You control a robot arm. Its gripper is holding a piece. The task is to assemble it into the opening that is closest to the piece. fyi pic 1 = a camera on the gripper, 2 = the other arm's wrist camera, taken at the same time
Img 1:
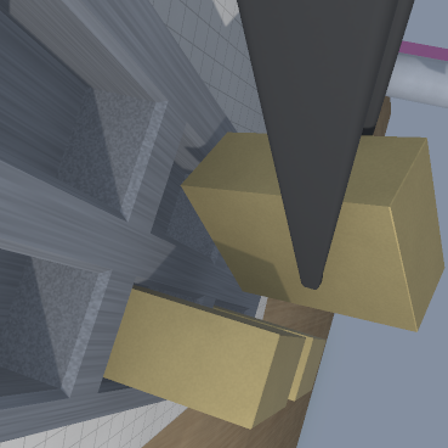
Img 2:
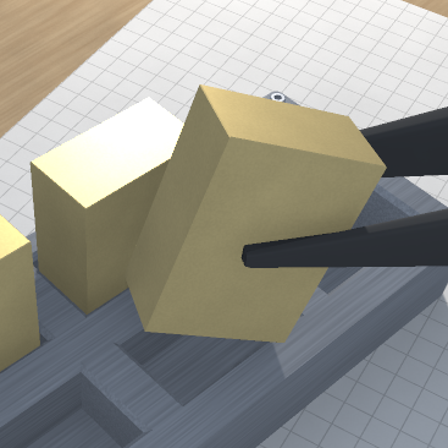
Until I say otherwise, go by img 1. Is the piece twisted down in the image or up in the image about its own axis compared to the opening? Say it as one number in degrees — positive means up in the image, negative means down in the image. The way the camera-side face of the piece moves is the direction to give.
29

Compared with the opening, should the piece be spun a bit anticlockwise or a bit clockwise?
anticlockwise

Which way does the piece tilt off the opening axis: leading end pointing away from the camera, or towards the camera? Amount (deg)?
Away, 20 deg

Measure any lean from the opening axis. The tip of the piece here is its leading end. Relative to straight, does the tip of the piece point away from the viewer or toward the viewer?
away

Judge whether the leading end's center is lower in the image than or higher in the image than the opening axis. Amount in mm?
Lower, 1.3 mm

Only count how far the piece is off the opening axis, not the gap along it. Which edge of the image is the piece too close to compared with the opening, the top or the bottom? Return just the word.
bottom

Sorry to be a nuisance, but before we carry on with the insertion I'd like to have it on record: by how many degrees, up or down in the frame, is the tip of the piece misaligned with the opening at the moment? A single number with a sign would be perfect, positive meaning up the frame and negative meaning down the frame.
-6°

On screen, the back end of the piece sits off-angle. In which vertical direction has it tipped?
Up

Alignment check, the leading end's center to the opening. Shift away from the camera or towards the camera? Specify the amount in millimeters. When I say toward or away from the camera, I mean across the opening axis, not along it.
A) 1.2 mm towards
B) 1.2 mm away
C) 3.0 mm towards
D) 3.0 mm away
C

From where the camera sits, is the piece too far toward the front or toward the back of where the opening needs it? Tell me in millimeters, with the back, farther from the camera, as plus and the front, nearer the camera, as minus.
+3.0 mm
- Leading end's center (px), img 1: [234, 216]
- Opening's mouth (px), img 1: [203, 204]
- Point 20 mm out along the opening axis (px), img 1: [257, 218]
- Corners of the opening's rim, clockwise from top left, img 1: [187, 130], [237, 186], [214, 259], [155, 228]
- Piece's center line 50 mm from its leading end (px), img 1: [366, 234]
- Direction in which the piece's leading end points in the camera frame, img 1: [-0.84, -0.17, 0.52]
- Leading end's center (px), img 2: [204, 309]
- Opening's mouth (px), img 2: [209, 327]
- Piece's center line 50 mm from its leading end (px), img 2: [268, 178]
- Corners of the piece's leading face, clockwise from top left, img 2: [123, 275], [257, 290], [284, 343], [144, 332]
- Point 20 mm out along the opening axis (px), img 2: [216, 288]
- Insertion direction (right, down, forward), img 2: [-0.05, 0.55, 0.83]
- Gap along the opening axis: 11.1 mm
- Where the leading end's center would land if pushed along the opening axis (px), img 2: [201, 331]
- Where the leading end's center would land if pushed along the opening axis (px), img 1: [205, 208]

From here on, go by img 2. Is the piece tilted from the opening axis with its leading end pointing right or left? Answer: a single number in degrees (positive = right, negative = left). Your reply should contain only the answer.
-14

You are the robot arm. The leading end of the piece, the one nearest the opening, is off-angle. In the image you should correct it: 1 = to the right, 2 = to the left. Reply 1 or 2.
1
